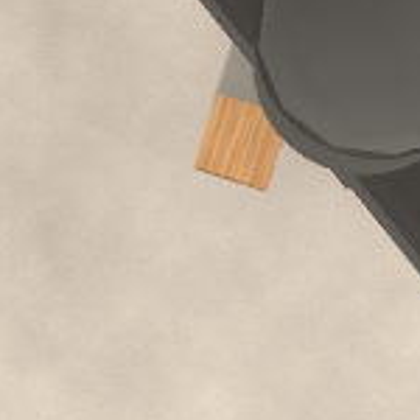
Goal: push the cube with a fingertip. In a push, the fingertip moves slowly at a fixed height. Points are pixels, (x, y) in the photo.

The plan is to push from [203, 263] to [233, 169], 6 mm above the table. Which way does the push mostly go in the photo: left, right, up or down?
up

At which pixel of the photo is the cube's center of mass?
[242, 143]

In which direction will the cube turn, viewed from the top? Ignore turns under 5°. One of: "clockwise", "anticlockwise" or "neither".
neither
